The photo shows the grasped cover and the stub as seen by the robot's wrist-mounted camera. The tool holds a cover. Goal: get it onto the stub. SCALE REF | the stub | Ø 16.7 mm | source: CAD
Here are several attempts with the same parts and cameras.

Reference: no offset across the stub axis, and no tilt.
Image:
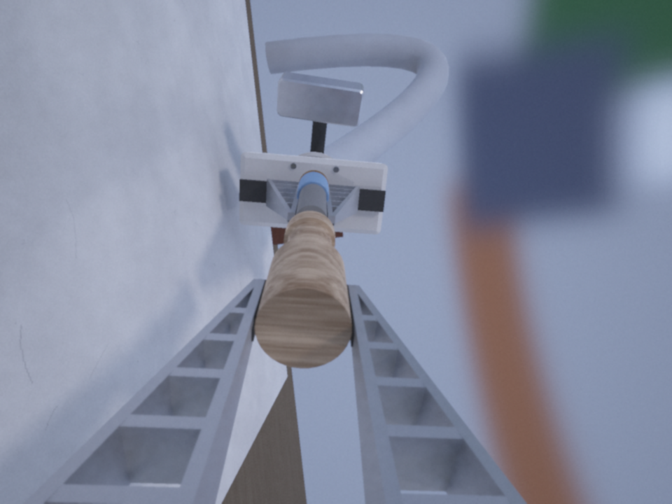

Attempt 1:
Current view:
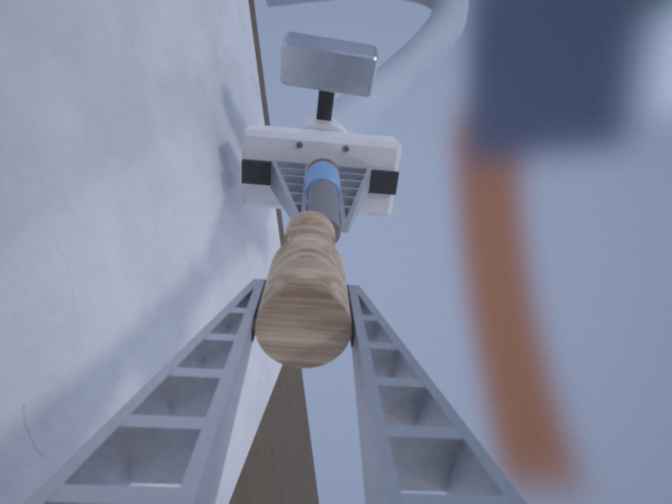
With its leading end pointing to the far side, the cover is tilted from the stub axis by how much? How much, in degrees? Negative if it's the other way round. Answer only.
10
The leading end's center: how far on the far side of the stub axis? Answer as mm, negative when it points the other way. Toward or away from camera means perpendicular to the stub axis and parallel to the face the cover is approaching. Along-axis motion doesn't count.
-0.6
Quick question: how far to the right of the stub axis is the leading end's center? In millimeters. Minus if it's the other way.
-6.3
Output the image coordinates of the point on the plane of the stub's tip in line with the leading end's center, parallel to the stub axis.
(310, 231)

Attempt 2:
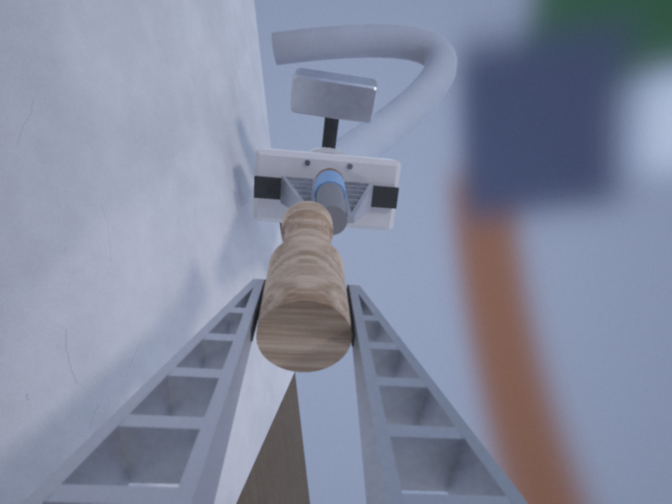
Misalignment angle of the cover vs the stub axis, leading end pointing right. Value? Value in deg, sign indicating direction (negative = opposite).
-1
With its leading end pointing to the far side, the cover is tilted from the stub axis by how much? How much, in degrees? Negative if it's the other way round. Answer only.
-5
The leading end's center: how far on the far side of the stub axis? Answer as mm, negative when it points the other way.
-6.9
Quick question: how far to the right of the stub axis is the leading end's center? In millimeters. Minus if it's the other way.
-12.1
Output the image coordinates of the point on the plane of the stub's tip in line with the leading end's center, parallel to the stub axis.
(308, 208)

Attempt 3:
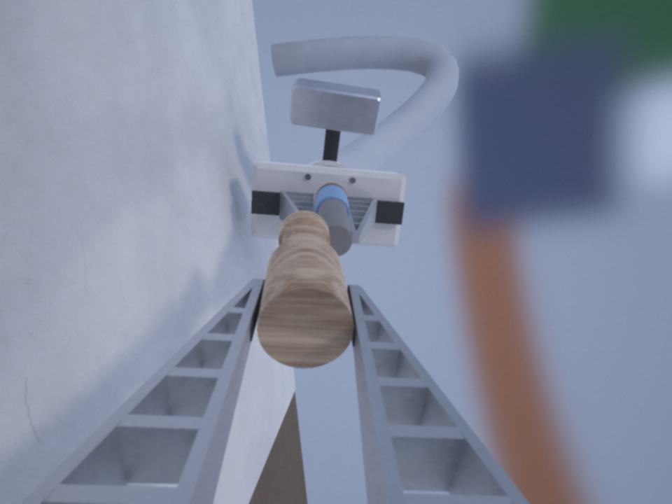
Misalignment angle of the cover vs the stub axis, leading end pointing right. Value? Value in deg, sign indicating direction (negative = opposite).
-3
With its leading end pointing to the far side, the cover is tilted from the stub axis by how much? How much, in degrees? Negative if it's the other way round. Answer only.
0
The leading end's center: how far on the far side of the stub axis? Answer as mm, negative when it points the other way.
-4.4
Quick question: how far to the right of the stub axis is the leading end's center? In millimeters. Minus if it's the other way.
-14.9
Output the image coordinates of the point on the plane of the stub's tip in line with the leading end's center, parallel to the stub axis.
(304, 232)

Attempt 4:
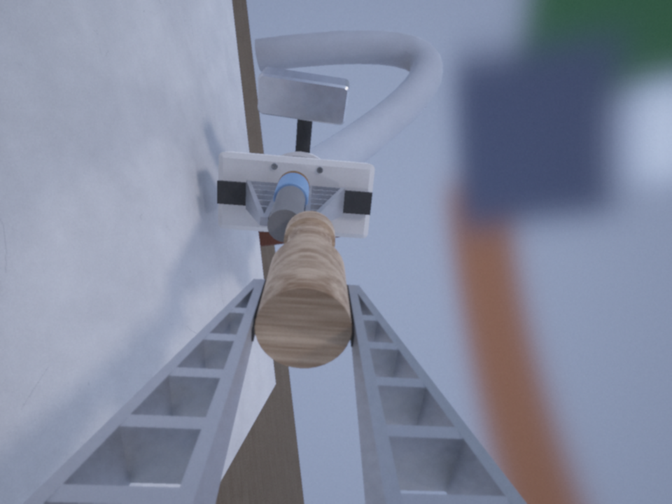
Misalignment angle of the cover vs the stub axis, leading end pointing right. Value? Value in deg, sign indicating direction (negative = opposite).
0
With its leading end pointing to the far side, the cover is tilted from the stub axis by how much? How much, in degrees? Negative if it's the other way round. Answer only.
0
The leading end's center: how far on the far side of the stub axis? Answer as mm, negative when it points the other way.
1.2
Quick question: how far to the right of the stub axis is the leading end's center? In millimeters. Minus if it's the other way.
12.6
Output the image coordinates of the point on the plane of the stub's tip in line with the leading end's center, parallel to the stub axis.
(310, 232)

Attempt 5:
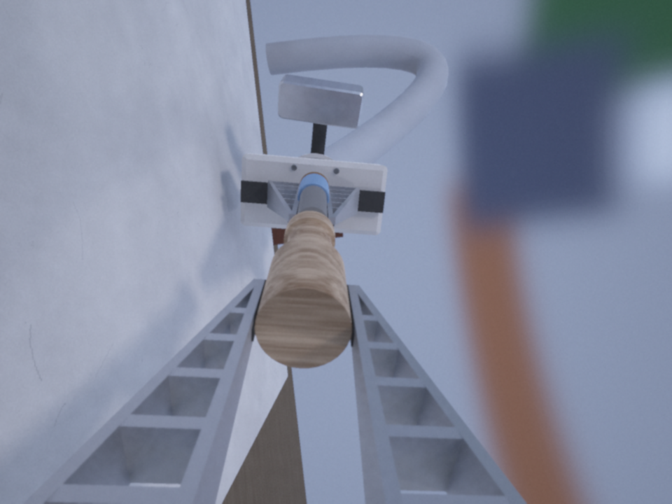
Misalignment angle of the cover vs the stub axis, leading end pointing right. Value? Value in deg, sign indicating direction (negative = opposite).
0
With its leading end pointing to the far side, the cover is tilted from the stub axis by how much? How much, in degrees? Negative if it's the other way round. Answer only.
0
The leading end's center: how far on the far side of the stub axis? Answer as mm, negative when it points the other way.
-1.9
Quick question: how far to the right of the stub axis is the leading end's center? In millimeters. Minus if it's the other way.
-0.5
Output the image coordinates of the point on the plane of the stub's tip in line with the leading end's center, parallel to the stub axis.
(311, 218)

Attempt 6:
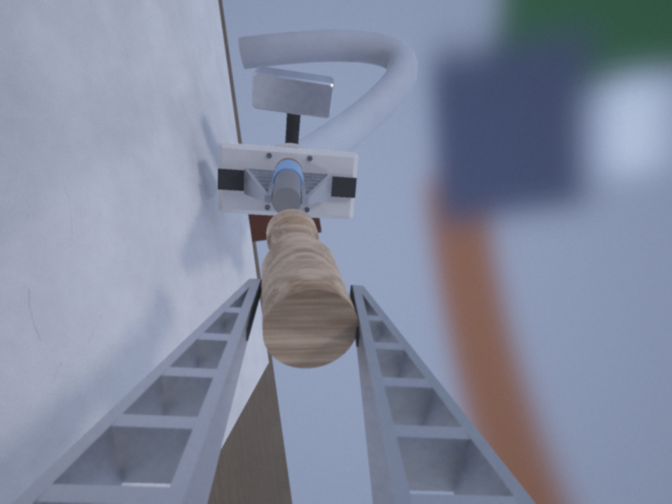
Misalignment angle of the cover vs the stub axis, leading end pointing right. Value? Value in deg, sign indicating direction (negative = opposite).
-5
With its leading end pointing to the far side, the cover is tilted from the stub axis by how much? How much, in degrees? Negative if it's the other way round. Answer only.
0
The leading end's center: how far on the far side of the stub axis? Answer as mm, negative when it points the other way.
1.4
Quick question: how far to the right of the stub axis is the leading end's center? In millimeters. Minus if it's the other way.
3.4
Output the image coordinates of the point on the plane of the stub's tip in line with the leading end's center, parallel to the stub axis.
(292, 204)

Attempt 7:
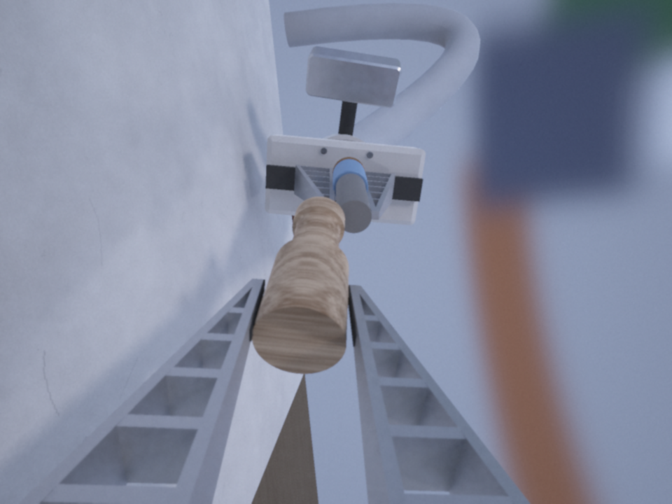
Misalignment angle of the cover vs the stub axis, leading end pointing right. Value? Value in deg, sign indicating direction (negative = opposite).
3
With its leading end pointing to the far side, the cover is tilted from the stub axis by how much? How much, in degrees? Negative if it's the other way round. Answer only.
-6
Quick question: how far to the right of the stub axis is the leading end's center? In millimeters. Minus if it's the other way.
-16.1
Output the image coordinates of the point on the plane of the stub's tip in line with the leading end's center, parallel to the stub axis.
(320, 217)
